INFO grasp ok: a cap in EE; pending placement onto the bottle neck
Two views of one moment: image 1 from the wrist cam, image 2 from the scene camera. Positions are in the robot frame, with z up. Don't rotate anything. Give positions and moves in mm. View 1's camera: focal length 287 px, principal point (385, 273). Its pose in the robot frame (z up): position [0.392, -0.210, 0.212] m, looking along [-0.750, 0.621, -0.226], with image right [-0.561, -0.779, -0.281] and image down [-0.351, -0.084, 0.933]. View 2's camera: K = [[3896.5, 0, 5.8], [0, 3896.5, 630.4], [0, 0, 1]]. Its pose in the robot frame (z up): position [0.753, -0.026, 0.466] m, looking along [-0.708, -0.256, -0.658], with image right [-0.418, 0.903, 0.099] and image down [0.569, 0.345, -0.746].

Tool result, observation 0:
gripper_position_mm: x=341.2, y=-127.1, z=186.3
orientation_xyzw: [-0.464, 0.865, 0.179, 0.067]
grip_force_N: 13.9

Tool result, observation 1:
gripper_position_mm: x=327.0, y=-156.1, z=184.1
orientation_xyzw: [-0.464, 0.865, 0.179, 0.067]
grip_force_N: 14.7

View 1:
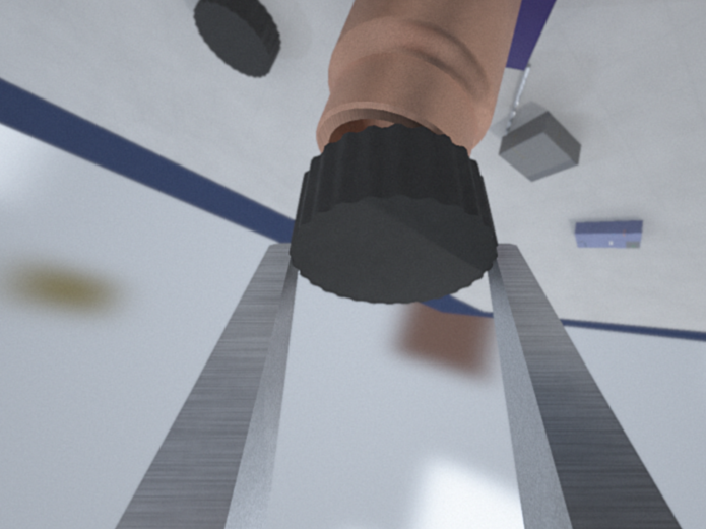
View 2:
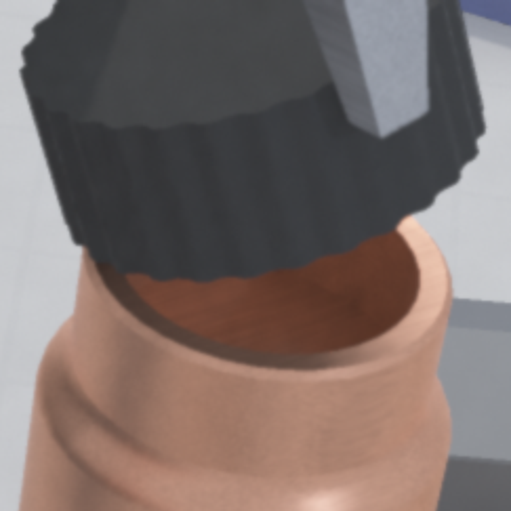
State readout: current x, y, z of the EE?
x=327.0, y=-156.1, z=184.1
